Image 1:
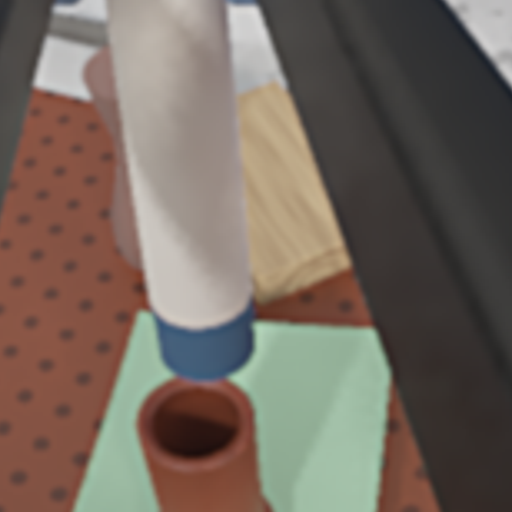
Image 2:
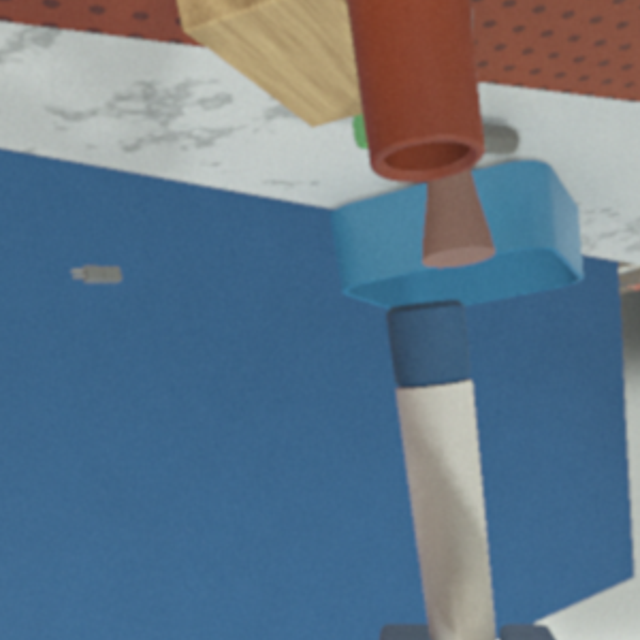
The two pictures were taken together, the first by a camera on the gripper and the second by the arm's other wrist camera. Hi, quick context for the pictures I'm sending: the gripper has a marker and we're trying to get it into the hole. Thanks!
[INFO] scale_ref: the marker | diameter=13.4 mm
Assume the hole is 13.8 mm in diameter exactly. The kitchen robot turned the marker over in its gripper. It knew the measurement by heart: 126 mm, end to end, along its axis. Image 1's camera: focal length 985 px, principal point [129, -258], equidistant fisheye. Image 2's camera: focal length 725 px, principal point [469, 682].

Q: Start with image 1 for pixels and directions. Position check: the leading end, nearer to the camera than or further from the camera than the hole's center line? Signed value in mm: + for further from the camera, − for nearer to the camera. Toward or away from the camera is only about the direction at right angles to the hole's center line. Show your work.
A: Image 1: leading end at [208, 351], hole at [195, 418]
Image 2: leading end at [424, 303], hole at [427, 162]
Let g be the gap along the axis, d the offset away from image 1's camera, and s the offset to the right in image 1
s ≈ 3.4 mm
In image 1 it looks 9.4 mm out along the axis: 0.5 g + 0.87 d - 0.02 s = 9.4
In image 2 it looks 19.0 mm out along the axis: 0.95 g + 0.3 d + 0.01 s = 19.0
Solving: g = 20.2 mm, d = -0.7 mm
Final answer: -0.7
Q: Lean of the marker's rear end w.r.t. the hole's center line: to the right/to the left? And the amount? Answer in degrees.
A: right, 1 degree
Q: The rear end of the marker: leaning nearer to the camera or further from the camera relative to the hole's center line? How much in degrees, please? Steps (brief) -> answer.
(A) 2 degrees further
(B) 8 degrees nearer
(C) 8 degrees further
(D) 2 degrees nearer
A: If it were straight, the marker would be seen about 33° from end-on
It's seen about 41° from end-on
Its rear end leans 41 - 33 = 8° further from the camera, so its leading end points nearer to the camera
Final answer: C
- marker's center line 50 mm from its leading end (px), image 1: [173, 58]
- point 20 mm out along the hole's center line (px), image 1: [182, 352]
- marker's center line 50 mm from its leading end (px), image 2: [457, 586]
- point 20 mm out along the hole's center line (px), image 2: [444, 301]
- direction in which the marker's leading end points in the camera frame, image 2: [-0.10, -0.89, -0.44]
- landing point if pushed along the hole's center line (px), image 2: [406, 164]
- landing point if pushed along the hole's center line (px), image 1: [218, 418]
